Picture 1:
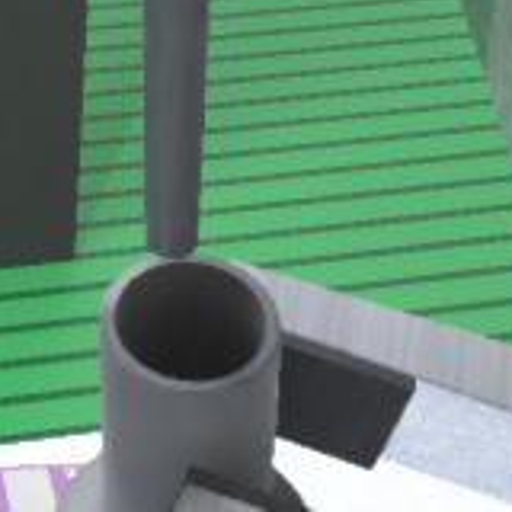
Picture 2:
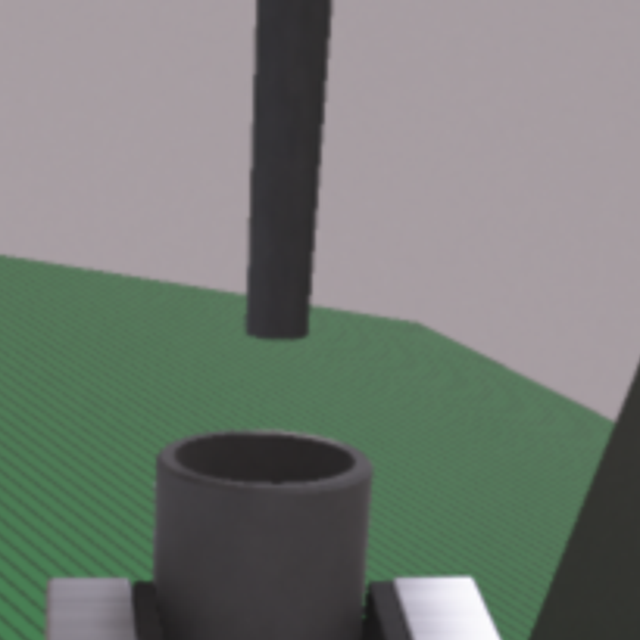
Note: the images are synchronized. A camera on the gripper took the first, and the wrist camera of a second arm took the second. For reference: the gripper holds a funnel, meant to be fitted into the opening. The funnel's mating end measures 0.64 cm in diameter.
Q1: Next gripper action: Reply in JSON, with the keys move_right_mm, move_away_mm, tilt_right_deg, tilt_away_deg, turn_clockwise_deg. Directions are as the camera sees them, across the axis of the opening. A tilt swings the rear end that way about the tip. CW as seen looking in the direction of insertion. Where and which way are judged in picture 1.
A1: {"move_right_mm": 1.9, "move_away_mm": -1.1, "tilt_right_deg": 0, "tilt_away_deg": 0, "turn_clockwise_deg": 0}
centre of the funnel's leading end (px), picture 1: (171, 239)
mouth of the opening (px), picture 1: (189, 319)
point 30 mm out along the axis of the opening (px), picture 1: (194, 97)
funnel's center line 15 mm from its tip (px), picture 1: (173, 127)
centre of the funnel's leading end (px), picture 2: (276, 333)
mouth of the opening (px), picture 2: (264, 457)
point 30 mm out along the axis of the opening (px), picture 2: (282, 88)
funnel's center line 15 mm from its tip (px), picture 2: (286, 149)
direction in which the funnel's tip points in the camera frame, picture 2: [0.00, 0.94, 0.34]
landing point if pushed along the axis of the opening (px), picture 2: (270, 450)
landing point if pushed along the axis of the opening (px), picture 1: (170, 309)

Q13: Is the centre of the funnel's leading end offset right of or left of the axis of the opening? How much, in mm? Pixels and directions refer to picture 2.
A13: 1 mm right
